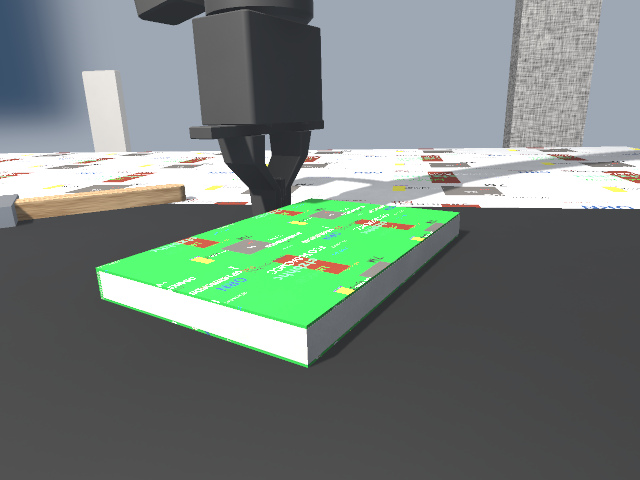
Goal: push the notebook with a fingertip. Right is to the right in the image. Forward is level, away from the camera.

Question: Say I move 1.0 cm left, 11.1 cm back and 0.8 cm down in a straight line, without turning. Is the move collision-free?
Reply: No.
